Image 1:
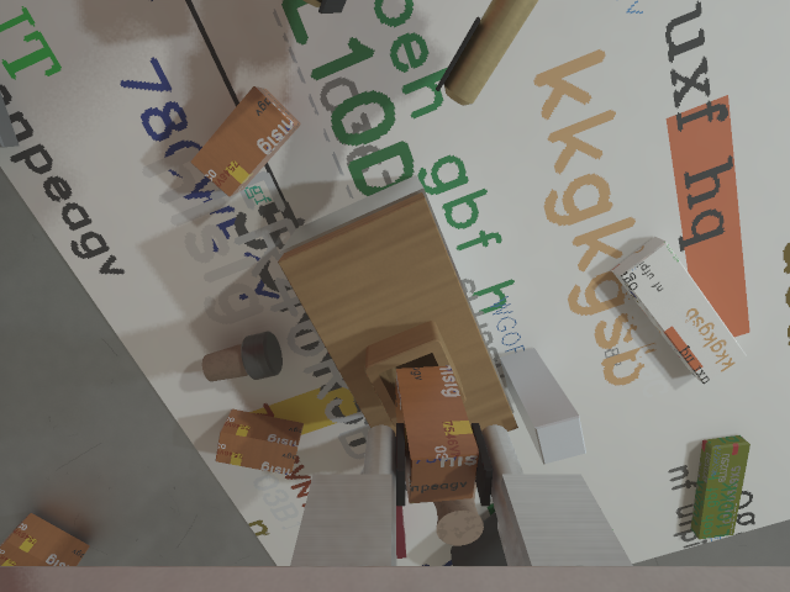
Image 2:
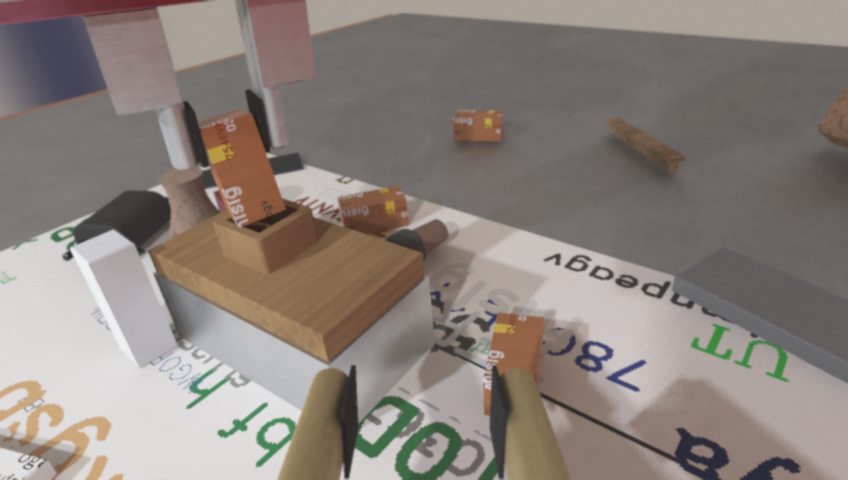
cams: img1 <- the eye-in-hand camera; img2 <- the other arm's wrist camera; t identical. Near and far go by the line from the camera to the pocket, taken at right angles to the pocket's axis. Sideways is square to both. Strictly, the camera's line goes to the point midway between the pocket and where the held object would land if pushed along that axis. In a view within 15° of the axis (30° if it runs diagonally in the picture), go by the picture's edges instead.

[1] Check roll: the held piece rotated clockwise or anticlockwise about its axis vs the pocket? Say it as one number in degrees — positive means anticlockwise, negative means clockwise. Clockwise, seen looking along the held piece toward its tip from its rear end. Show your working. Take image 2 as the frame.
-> Across its tip, its midline runs from (234, 221) to (279, 203)
Matched to the pocket, that would run from (238, 223) to (275, 202)
So it's rolled about 24° clockwise
Answer: -24
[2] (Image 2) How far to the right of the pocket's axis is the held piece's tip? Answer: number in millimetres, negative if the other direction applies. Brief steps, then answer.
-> Tip at (257, 212), pocket at (262, 214)
Gap along the axis ≈ 2.0 mm
Pushed straight in, it lands at (258, 217)
Its miss has a component of 4.6 px to the left
Scale that way ≈ 2.74 px/mm
Offset = 4.6 / 2.74 = 1.7 mm
Answer: -1.7
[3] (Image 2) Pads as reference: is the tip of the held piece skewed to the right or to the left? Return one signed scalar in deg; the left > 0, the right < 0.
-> -6
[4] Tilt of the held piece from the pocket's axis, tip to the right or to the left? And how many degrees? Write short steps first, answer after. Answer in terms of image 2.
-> Tip at (257, 212)
30 mm back along its center line: (227, 136)
If it were straight, that would be at (236, 137)
The difference has a component of 8.4 px to the left
At about 3.0 px/mm, that's 8.4 / 3.0 = 2.8 mm
Its rear end leans asin(2.8 / 30) = 5° that way, so its tip points to the right
Answer: 5° right
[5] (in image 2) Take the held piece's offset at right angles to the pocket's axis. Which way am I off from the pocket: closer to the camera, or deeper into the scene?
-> Closer to the camera.
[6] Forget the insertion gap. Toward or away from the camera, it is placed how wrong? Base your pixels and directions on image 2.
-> Too much toward the camera
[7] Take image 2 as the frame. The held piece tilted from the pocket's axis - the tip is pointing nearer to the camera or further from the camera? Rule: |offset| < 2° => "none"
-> nearer
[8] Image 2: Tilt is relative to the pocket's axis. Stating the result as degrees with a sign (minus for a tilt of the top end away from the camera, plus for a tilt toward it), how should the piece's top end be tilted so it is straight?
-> +7°
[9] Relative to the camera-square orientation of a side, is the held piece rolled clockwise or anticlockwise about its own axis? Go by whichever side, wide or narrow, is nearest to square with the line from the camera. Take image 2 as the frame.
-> anticlockwise
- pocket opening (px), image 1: (416, 386)
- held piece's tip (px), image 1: (422, 387)
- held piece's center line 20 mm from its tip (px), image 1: (432, 432)
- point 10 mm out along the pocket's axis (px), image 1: (418, 403)
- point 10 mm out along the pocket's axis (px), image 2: (256, 191)
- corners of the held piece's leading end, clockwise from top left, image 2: (229, 215), (273, 198), (286, 209), (239, 228)
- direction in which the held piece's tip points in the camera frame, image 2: [0.21, 0.87, 0.45]
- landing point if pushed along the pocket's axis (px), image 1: (421, 384)
